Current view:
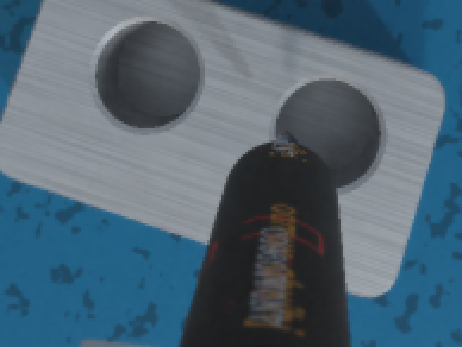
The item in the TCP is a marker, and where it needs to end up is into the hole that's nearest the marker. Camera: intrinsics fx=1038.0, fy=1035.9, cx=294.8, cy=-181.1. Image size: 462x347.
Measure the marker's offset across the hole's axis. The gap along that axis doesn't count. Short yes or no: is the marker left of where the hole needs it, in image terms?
Yes

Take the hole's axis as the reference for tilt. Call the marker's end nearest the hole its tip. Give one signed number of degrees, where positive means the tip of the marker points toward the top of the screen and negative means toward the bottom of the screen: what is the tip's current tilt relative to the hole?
7

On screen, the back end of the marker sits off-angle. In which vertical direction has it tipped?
Down

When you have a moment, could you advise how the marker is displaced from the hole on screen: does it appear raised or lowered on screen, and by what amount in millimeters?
Raised, 0.7 mm

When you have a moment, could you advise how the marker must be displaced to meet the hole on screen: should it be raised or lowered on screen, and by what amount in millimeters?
Lowered, 0.7 mm

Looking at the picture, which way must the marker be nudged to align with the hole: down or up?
Down
